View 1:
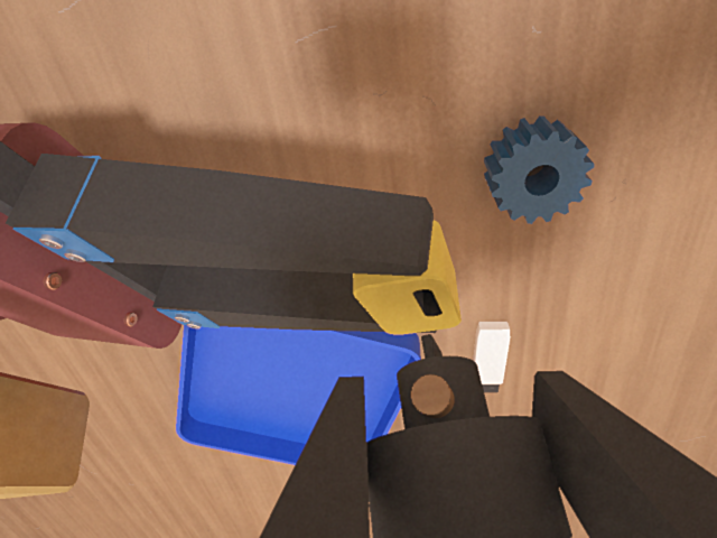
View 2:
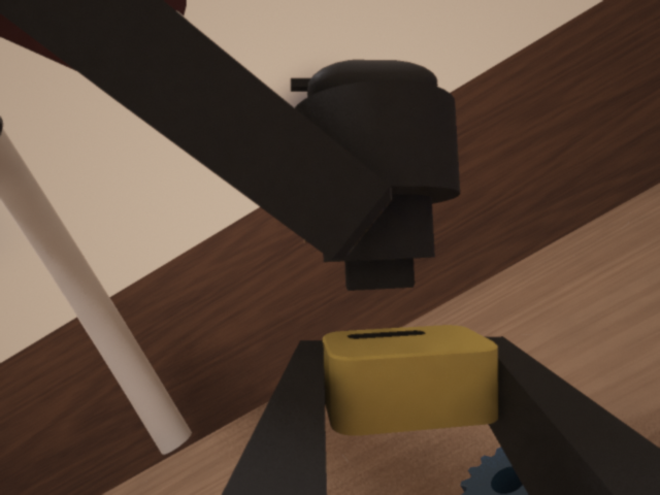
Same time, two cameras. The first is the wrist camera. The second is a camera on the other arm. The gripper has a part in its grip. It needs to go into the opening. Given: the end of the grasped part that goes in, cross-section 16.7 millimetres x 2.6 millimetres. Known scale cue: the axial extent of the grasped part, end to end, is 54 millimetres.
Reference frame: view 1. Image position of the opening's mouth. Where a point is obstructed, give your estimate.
(428, 303)

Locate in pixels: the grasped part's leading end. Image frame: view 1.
(431, 344)

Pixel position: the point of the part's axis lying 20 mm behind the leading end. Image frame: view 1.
(448, 430)

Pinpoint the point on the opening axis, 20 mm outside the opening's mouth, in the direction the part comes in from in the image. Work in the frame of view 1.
(436, 382)

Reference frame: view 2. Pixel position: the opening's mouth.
(386, 334)

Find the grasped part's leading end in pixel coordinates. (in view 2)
(380, 288)

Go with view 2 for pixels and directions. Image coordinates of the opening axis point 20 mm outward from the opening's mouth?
(384, 251)

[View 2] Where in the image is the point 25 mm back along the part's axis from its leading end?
(375, 185)

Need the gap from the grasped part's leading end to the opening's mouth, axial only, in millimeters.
11

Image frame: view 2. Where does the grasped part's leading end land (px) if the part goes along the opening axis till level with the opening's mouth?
(381, 334)

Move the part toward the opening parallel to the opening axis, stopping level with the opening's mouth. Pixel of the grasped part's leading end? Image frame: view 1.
(427, 302)

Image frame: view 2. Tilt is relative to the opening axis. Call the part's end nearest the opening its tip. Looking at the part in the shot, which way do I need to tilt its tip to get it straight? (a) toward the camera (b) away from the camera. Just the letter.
b

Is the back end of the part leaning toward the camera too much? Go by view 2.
No

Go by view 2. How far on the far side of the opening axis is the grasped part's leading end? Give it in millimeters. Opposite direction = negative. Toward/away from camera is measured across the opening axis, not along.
0

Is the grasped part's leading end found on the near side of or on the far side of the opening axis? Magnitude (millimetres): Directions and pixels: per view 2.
0 mm

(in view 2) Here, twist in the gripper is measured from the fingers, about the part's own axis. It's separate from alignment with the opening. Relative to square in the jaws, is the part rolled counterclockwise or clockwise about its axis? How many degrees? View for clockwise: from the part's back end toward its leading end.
17° counterclockwise

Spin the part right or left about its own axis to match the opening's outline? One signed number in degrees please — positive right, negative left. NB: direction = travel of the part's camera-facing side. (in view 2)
0

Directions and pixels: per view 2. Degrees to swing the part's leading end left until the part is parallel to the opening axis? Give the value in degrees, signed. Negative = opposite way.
1

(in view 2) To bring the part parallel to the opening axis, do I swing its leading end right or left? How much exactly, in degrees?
1° left

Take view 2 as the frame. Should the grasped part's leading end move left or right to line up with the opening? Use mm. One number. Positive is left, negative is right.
-1
